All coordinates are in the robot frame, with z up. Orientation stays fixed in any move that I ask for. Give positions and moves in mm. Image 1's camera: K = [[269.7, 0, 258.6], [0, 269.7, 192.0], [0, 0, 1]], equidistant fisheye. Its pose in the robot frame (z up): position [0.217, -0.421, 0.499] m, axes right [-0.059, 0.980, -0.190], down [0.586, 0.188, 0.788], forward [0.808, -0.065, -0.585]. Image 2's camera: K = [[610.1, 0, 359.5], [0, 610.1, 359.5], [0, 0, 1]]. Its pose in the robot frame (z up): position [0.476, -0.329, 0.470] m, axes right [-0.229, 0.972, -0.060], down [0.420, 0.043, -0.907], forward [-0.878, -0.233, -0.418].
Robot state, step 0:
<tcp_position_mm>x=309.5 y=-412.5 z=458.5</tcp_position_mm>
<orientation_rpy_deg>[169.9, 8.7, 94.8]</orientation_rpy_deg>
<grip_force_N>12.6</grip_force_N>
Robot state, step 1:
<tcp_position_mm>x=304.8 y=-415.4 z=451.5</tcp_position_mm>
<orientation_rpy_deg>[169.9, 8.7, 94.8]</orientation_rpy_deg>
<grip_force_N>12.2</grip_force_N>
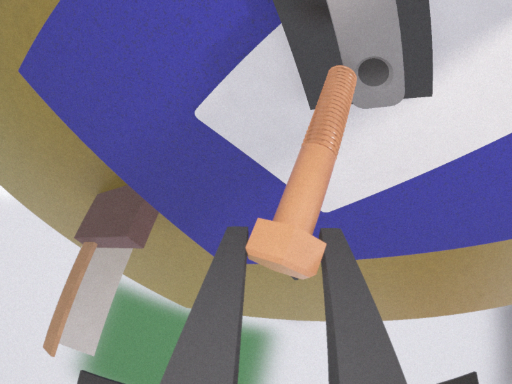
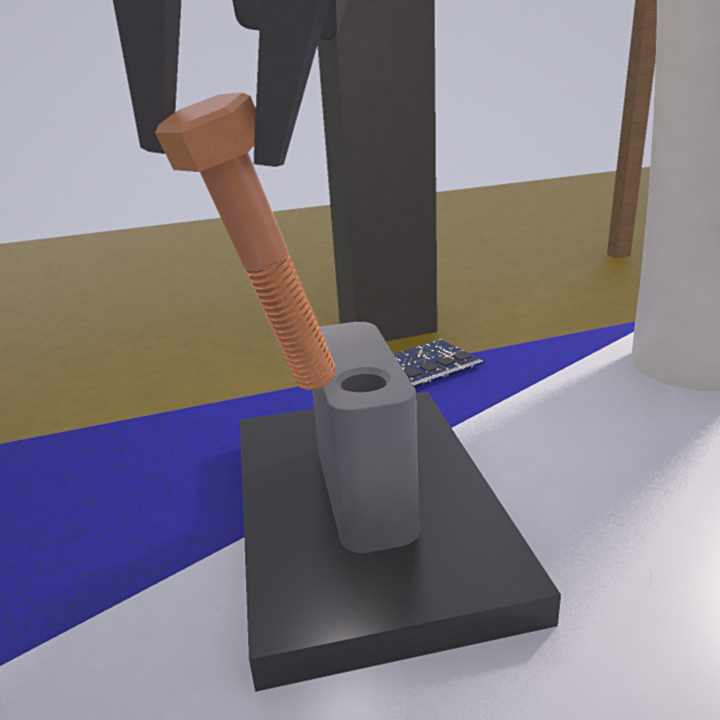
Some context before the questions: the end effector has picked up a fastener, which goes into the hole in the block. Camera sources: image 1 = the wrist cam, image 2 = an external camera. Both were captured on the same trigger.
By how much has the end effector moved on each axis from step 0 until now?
x=-4.7 y=-2.9 z=-7.0
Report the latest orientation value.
[169.9, 8.7, 94.8]
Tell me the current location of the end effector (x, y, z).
x=304.8 y=-415.4 z=451.5
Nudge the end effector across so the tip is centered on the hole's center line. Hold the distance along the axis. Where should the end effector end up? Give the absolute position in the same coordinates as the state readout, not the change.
x=300.0 y=-399.0 z=451.5
